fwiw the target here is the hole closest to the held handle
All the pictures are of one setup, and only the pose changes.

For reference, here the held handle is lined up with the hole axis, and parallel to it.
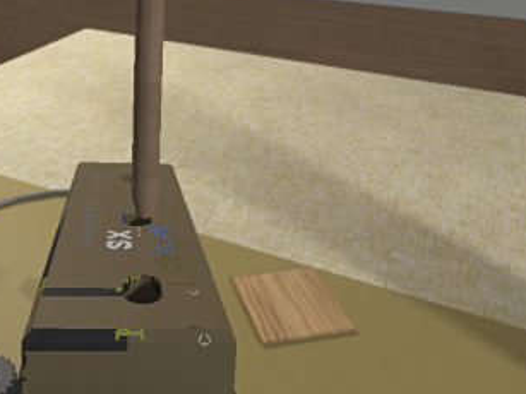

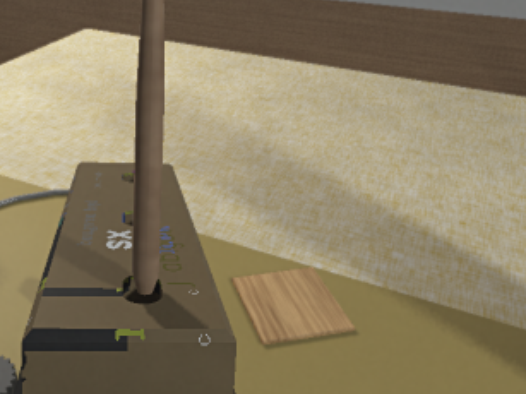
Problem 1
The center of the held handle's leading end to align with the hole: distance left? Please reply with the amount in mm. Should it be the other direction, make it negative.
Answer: 0.5
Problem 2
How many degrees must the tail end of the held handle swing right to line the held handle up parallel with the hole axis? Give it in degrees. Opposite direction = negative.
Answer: -0.1
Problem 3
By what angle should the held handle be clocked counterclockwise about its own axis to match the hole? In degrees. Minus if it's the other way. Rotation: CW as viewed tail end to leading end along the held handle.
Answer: 0.0
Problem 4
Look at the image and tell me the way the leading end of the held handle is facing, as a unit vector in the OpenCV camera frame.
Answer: [-0.02, 0.98, 0.18]

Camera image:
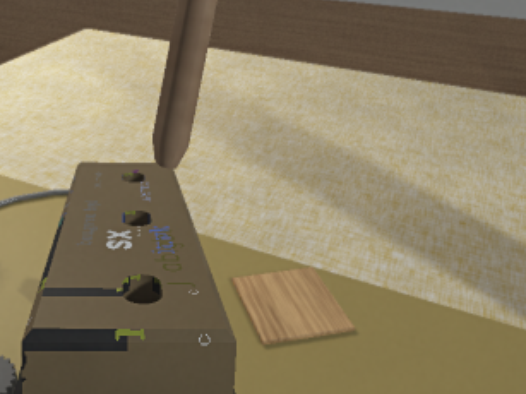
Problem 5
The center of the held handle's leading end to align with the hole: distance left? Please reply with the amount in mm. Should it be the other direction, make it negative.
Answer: 3.6
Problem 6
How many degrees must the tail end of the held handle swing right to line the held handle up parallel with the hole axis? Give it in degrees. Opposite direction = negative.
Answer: -8.9
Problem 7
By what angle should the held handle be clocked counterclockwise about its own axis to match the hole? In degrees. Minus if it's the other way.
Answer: -11.3
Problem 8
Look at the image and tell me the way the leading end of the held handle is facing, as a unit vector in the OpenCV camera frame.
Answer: [-0.18, 0.98, 0.12]

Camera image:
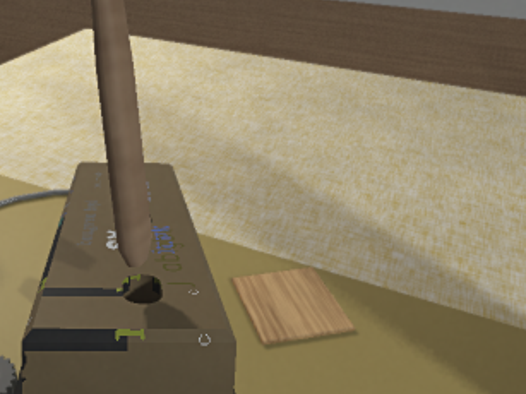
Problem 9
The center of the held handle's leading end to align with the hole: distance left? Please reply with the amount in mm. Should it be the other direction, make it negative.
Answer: -1.1
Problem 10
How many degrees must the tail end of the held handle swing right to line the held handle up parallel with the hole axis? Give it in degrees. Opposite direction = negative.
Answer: 7.5
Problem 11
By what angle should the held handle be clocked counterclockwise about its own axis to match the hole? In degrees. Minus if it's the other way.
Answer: 25.0
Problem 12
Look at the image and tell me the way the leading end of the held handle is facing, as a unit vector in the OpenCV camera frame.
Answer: [0.11, 0.98, 0.17]

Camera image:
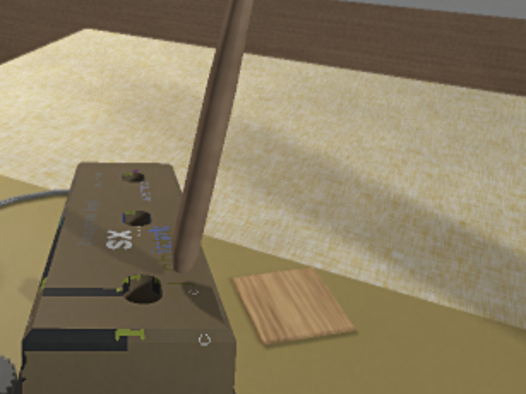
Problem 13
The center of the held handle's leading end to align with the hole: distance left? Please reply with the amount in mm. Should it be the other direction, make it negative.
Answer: 7.5
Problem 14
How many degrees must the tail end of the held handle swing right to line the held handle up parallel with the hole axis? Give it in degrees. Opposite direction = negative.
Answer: -10.1
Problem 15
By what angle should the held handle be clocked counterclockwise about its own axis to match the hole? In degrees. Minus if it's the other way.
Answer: 1.0
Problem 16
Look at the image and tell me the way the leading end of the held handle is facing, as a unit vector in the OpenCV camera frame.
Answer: [-0.20, 0.97, 0.15]

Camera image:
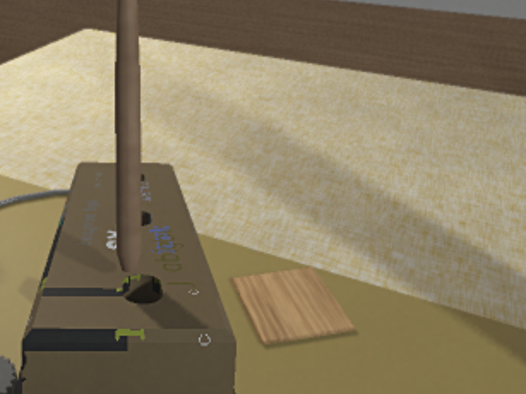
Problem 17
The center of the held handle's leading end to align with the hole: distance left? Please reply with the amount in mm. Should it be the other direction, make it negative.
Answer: -2.8
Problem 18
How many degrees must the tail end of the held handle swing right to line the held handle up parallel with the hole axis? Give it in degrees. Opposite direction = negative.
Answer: 1.6
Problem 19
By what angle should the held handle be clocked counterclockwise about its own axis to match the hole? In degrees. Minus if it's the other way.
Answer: 0.6
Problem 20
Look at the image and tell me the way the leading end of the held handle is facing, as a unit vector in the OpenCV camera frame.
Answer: [0.01, 1.00, 0.09]

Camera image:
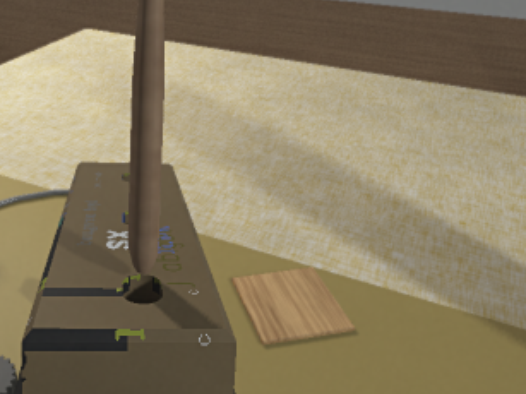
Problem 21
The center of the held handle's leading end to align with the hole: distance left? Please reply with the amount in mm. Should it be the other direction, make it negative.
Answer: -0.2
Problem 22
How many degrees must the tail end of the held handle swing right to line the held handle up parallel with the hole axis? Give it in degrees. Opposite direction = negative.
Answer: -0.4
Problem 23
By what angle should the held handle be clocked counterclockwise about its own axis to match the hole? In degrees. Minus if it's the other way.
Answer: -14.0
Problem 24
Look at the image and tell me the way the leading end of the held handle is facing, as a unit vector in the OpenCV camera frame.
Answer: [-0.03, 0.99, 0.17]

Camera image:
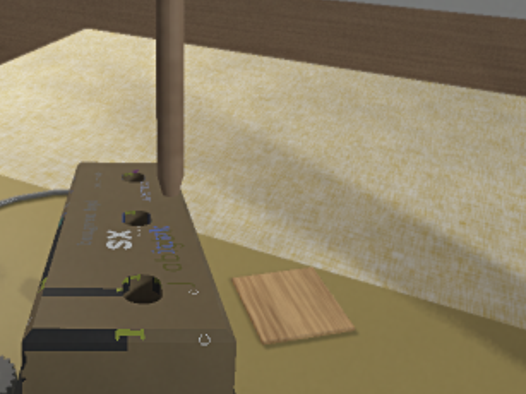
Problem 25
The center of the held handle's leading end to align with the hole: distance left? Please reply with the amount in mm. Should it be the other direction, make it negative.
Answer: 5.0
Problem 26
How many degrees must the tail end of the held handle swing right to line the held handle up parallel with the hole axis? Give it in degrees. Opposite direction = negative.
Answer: 2.1
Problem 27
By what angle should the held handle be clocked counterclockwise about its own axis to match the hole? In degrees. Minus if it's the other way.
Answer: 5.3
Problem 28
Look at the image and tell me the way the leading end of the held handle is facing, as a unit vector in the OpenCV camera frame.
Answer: [0.01, 0.98, 0.20]
